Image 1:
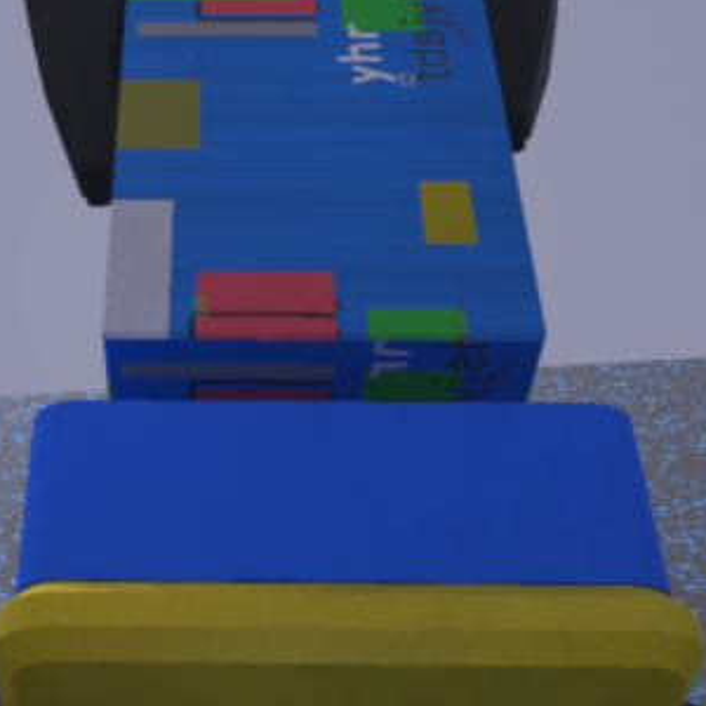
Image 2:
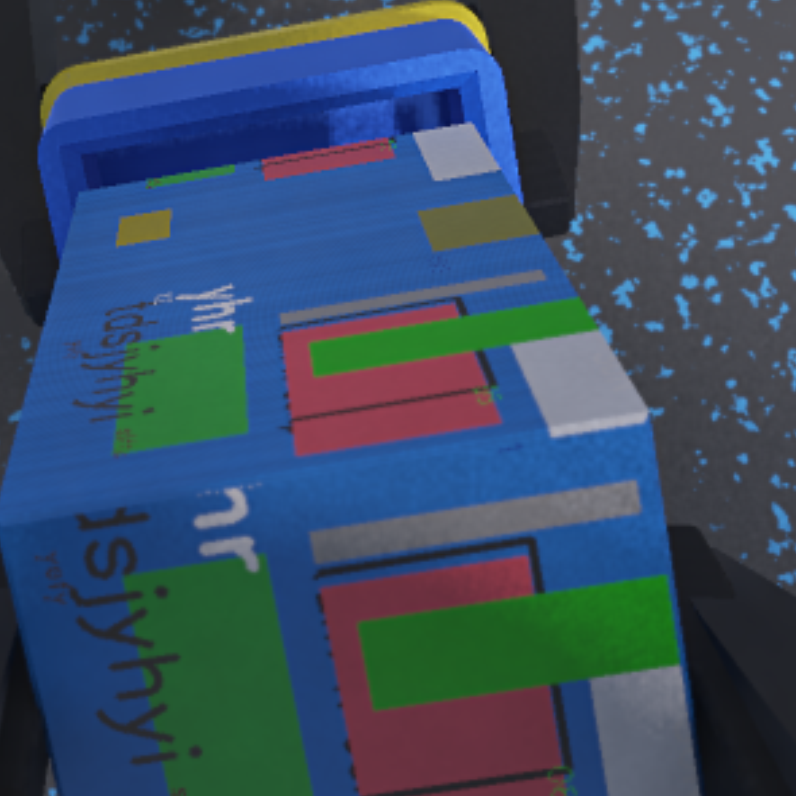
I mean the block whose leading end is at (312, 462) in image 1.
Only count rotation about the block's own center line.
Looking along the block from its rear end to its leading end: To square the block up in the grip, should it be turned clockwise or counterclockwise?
Clockwise

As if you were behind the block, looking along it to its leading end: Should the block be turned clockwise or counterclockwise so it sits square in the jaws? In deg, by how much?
Clockwise, 11°

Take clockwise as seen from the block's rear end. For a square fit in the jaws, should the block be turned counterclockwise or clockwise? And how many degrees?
Clockwise, 11°
